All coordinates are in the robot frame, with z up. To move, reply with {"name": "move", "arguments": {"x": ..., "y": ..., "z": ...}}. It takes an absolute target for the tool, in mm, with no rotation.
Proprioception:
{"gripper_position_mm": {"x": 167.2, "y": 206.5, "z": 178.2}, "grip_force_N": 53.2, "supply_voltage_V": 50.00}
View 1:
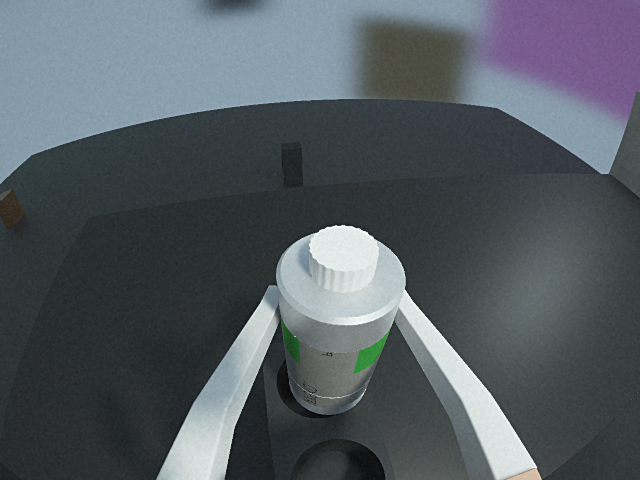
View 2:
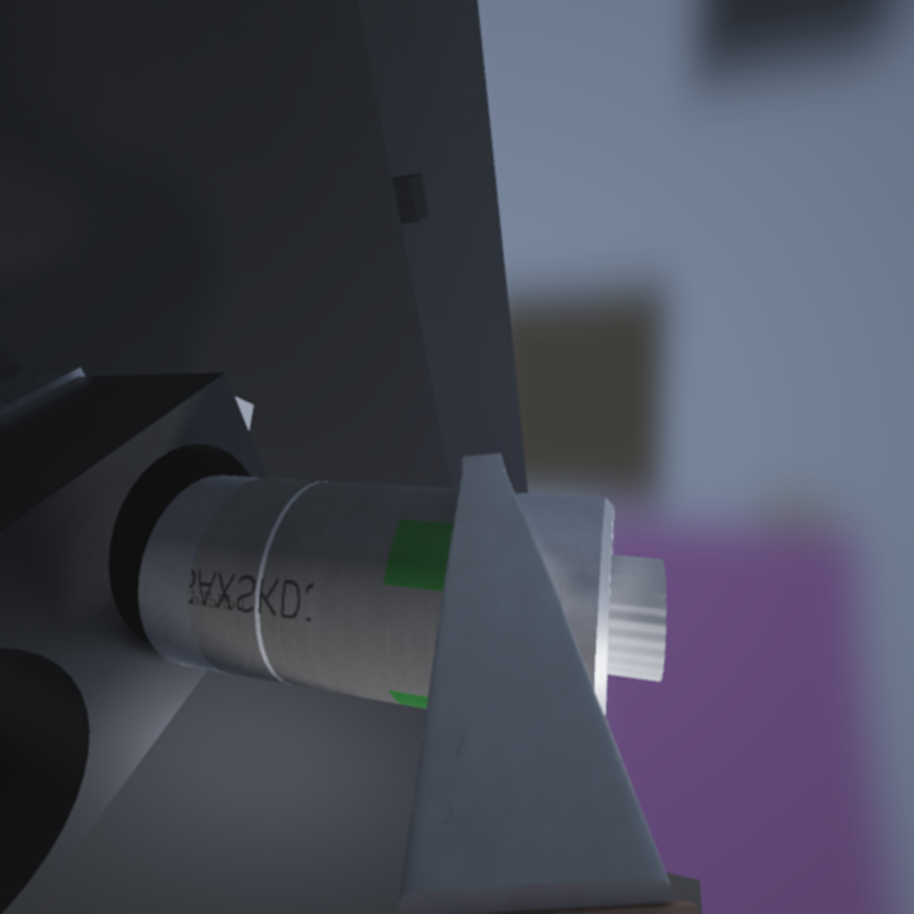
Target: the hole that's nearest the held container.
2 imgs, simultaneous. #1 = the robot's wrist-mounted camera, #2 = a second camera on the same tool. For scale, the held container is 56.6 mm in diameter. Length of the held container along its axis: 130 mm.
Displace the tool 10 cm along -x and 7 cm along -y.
{"name": "move", "arguments": {"x": 67.2, "y": 136.5, "z": 178.2}}
